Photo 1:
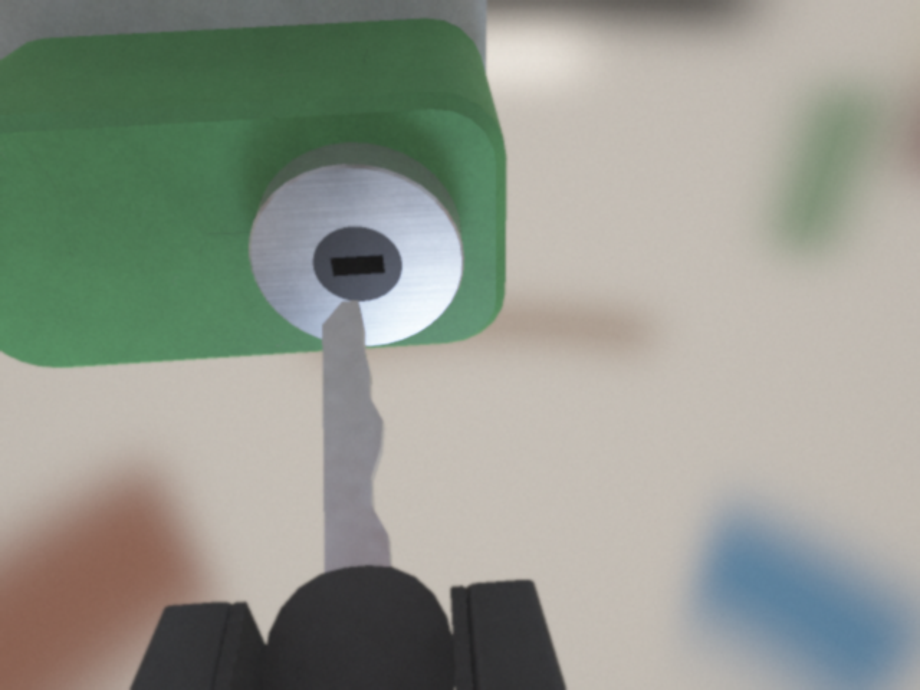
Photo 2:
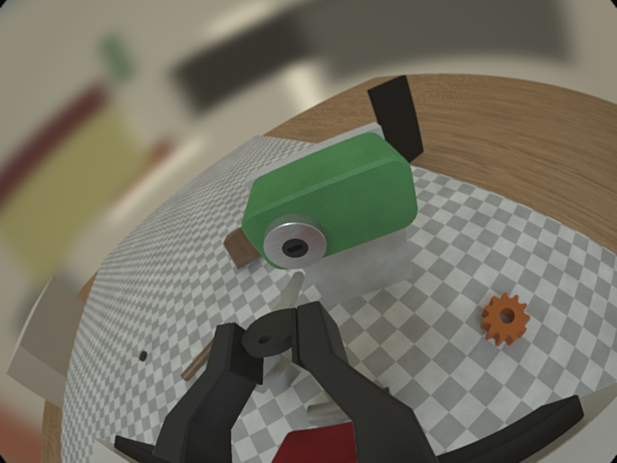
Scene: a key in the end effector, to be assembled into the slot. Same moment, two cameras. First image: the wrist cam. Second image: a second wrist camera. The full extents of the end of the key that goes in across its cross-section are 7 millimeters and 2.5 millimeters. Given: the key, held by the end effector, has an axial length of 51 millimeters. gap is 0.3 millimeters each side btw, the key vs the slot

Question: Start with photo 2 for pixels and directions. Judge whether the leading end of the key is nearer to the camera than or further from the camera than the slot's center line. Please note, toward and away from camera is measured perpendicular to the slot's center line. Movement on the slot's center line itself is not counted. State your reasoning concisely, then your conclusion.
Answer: Photo 2: tip at [297, 274], slot at [295, 248]
Photo 1: tip at [351, 305], slot at [357, 265]
Let g be the gap along the axis, d the offset away from photo 2's camera, and s the offset to the right in photo 2
s ≈ 0.9 mm
In photo 2 it looks 11.6 mm out along the axis: 0.69 g + 0.73 d = 11.6
In photo 1 it looks 5.1 mm out along the axis: 0.55 g - 0.82 d - 0.17 s = 5.1
Solving: g = 13.8 mm, d = 2.8 mm
=> further

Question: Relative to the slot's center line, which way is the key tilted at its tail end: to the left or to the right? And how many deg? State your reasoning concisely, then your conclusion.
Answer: Tip at [297, 274]
50 mm back along its center line: [264, 350]
If it were straight, that would be at [302, 384]
The difference has a component of 33.4 px to the left
At about 3.3 px/mm, that's 33.4 / 3.3 = 10.1 mm
Its tail end leans asin(10.1 / 50) = 12° that way, so its tip points to the right
=> 12 degrees left

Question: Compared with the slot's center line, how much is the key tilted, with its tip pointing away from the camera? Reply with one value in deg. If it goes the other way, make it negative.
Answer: 24

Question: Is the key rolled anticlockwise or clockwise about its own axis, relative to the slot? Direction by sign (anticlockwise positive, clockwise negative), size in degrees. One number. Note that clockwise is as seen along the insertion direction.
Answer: 0
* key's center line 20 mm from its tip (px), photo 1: [355, 459]
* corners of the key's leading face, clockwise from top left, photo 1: [341, 301], [358, 300], [361, 309], [344, 310]
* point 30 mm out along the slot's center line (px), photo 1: [342, 412]
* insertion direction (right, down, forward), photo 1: [-0.06, -0.64, 0.77]
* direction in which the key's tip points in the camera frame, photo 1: [-0.09, -0.91, 0.40]
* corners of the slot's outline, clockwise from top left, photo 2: [286, 248], [300, 243], [303, 248], [289, 253]
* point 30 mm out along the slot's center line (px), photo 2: [296, 299]
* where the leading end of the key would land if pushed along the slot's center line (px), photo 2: [297, 252]
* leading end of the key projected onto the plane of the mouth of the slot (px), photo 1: [357, 247]

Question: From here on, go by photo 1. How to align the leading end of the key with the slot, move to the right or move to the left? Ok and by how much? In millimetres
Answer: 0.3 mm right
